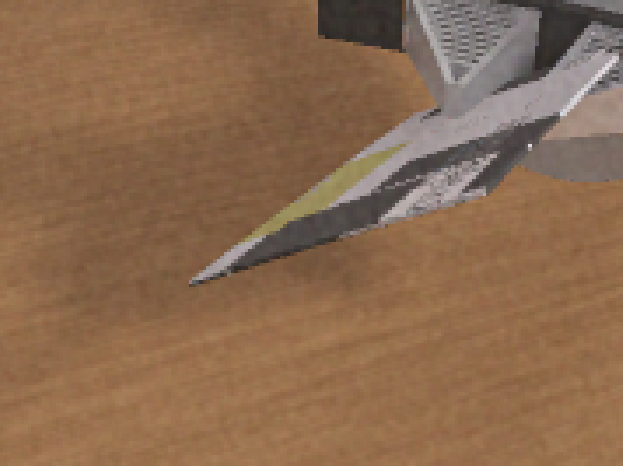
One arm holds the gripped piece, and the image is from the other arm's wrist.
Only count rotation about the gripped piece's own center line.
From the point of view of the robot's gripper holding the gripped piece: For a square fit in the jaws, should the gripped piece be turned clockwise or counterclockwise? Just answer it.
Counterclockwise
